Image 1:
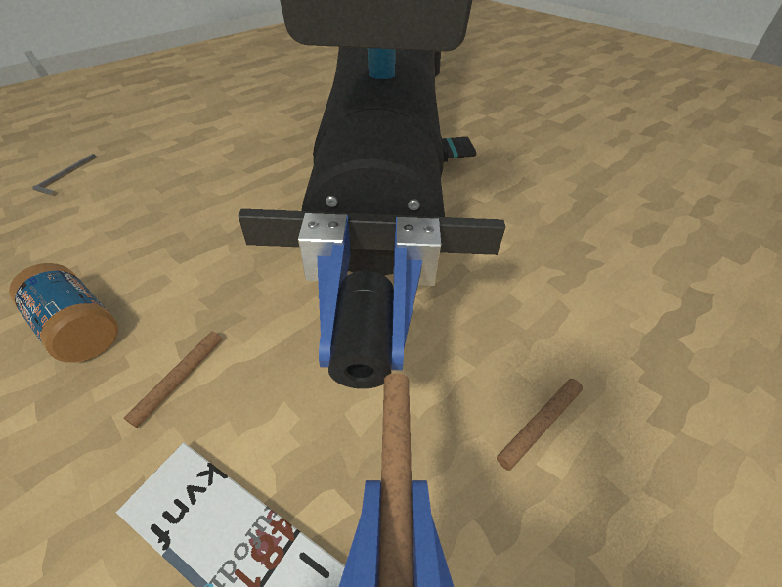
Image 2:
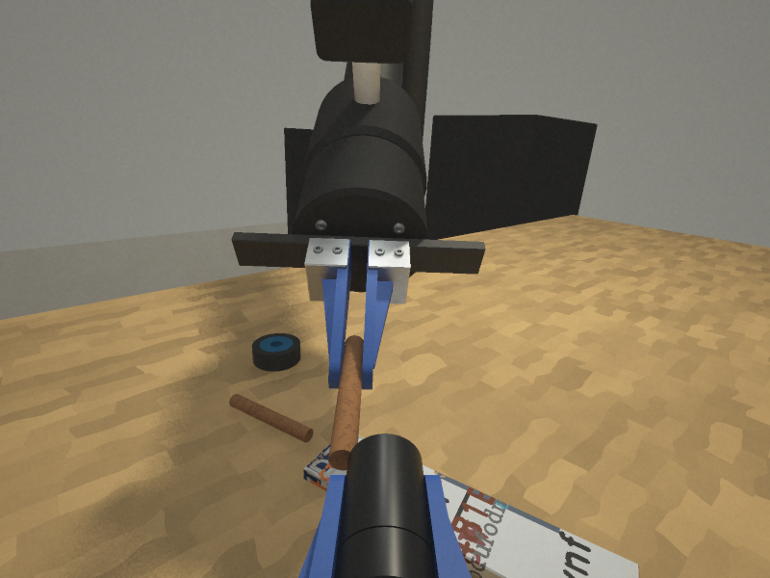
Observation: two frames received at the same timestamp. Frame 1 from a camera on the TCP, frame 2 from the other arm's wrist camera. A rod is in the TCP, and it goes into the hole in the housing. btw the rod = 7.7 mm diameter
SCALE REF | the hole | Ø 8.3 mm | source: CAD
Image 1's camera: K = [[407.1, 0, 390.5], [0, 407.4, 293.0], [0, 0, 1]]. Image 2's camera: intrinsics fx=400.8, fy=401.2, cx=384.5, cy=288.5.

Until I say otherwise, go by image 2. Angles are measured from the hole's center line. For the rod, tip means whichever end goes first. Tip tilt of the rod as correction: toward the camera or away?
As correction, the tip should be tilted 5° toward the camera.

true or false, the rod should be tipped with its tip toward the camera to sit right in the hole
true

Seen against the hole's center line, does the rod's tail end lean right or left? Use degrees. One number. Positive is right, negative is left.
-1

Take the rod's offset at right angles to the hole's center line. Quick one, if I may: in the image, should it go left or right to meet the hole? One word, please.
right

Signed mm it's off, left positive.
11 mm

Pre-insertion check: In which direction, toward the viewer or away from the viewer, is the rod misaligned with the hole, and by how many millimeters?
Away from the viewer, 1 mm

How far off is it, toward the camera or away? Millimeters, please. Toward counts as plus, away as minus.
-1 mm
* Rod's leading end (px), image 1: (396, 380)
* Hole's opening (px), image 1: (359, 372)
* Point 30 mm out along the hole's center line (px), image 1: (351, 472)
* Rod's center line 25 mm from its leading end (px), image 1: (396, 459)
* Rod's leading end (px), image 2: (342, 460)
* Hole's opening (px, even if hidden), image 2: (384, 463)
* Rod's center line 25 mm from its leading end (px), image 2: (349, 397)
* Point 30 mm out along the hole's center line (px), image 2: (384, 395)
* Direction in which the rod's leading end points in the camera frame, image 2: [0.01, 0.43, -0.90]
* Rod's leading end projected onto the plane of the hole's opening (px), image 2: (341, 465)
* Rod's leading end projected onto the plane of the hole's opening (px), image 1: (396, 375)
